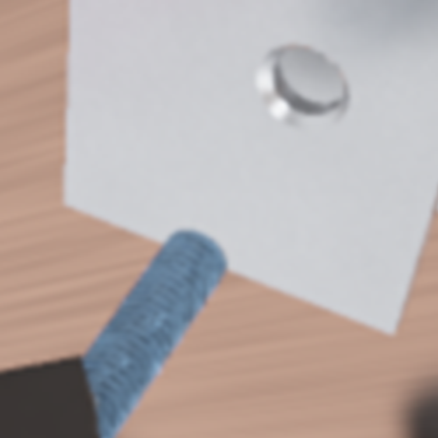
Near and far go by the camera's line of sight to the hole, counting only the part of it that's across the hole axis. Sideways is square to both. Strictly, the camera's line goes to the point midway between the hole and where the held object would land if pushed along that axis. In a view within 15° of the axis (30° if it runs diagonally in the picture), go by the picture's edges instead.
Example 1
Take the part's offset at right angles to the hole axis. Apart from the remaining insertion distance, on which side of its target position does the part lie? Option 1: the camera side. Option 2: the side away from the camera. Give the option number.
2
